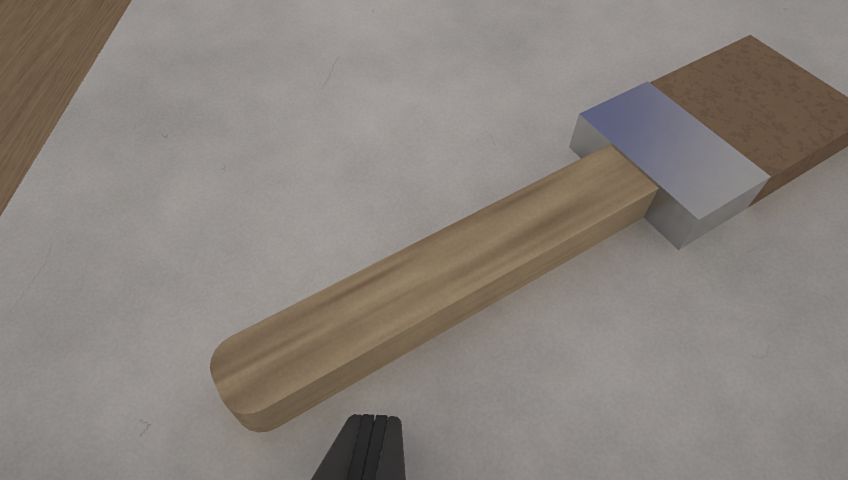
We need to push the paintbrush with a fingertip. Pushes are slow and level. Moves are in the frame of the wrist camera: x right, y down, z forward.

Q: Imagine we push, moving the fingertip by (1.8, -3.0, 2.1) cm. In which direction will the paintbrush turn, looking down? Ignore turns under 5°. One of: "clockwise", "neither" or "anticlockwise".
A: clockwise

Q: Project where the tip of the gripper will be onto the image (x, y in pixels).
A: (457, 268)

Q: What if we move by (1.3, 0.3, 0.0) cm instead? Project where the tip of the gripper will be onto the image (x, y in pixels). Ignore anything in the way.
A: (437, 439)
